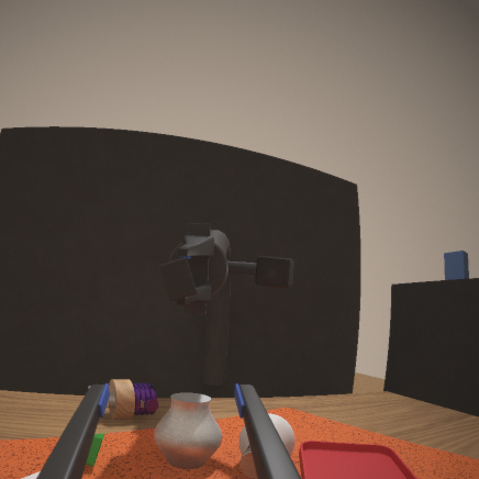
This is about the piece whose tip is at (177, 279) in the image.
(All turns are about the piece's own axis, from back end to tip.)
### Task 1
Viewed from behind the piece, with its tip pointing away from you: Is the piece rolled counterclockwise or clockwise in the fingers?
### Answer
clockwise
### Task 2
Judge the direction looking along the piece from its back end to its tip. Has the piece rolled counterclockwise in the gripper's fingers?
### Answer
no
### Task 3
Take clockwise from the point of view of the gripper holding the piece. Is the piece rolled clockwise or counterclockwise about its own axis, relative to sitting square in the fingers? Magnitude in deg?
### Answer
20° clockwise
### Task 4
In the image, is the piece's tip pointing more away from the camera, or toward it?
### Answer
toward
